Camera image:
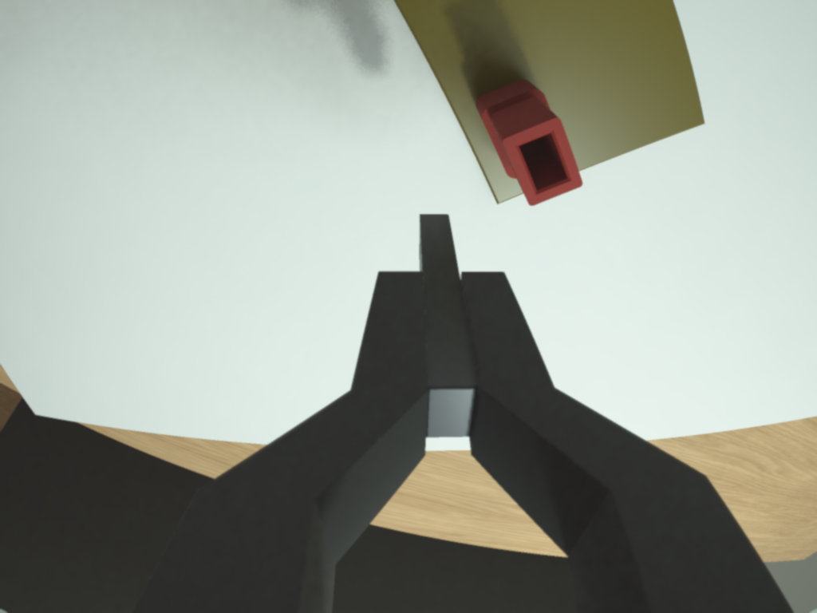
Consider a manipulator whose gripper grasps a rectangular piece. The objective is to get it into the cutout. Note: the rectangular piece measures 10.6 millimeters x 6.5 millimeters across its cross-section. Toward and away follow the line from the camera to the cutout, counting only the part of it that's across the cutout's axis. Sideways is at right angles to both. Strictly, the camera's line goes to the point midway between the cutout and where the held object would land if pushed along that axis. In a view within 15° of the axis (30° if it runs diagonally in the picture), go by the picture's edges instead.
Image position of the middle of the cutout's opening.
(544, 163)
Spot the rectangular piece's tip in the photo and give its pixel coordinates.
(433, 234)
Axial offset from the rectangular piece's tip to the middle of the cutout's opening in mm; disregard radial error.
5.2 mm
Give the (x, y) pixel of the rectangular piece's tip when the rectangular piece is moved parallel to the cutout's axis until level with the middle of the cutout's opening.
(433, 224)
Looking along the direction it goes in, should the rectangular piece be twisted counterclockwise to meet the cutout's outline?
Yes.
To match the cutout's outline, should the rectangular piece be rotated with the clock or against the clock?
against
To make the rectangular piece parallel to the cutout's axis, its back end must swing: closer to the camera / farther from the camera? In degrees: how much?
farther, 1°
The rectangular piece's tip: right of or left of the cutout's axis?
left
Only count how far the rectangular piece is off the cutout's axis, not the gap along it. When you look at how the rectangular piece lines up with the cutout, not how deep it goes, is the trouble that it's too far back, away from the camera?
Yes
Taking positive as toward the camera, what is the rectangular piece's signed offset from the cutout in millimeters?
-7.0 mm
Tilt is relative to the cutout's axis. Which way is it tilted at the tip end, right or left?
left
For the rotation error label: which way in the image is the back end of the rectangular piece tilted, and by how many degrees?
Right, 2°
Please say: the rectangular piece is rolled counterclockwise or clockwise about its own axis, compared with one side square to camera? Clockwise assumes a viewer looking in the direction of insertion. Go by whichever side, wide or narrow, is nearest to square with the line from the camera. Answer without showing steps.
clockwise
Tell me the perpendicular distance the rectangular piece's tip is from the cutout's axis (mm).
30.0 mm
